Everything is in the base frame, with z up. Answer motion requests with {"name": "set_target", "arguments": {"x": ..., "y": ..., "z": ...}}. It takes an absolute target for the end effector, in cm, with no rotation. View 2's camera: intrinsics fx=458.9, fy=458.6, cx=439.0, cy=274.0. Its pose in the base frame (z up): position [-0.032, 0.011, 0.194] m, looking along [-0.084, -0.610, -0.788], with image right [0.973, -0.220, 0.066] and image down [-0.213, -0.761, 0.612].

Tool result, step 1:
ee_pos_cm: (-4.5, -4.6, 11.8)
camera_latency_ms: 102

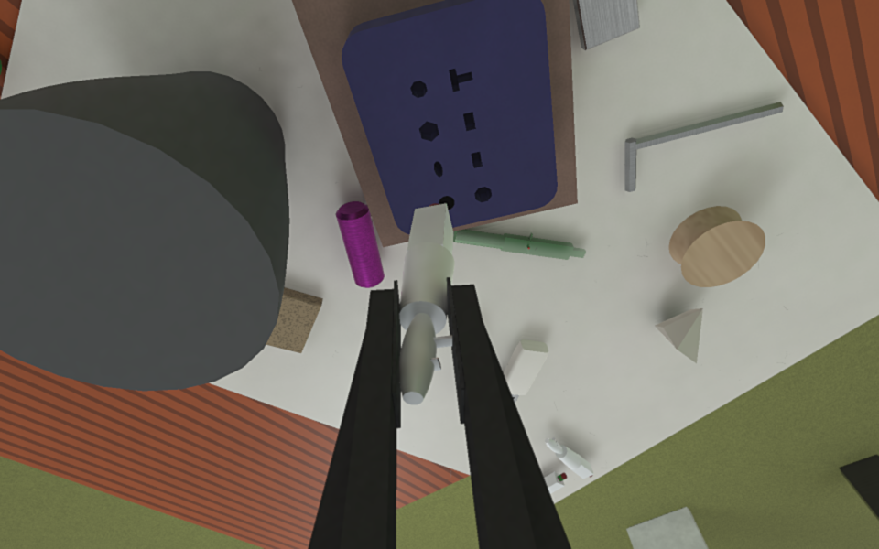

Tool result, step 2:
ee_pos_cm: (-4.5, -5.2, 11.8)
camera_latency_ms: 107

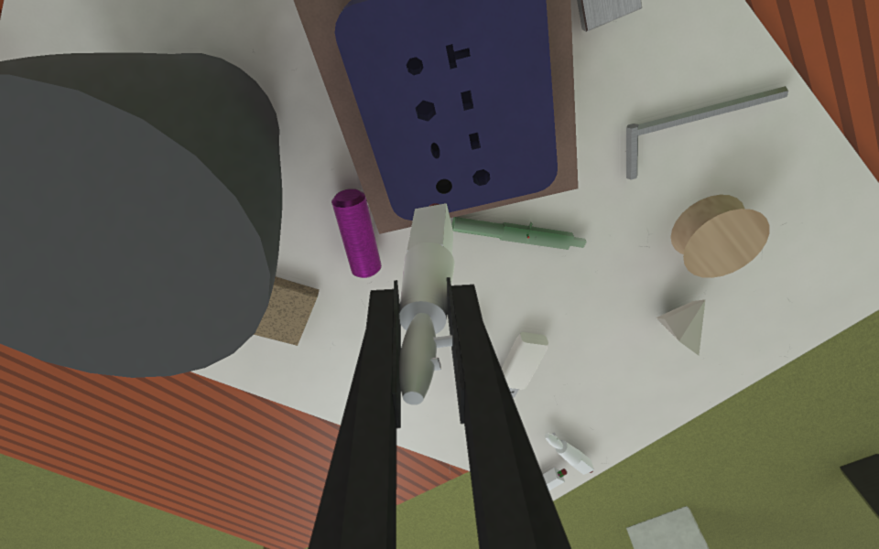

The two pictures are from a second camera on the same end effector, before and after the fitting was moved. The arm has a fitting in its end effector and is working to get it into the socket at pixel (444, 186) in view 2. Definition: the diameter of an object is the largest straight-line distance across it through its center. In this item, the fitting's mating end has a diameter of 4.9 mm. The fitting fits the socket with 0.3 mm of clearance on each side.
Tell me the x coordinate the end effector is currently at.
-4.5
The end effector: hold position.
{"name": "set_target", "arguments": {"x": -4.5, "y": -5.2, "z": 11.8}}
